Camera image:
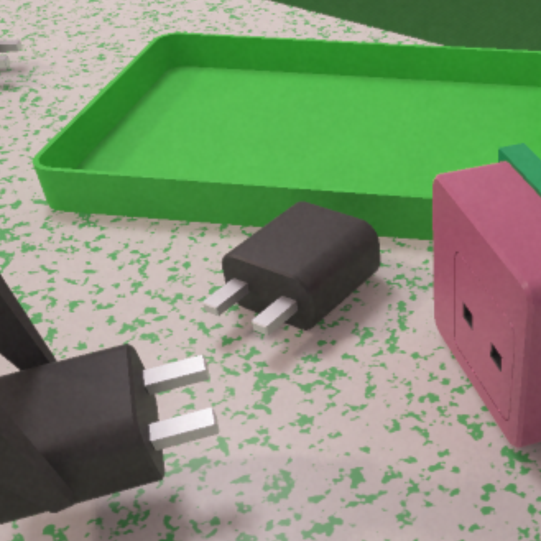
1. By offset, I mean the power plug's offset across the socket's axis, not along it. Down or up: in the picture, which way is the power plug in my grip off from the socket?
up
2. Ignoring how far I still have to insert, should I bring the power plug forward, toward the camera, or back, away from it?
I should bring it back.
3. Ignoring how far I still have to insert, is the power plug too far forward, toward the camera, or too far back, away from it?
It's too far forward.
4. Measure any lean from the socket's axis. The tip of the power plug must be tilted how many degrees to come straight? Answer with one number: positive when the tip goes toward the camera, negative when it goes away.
-8°
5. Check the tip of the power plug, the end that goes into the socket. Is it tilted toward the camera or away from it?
Toward the camera
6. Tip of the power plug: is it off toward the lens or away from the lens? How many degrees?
Toward the lens, 8°
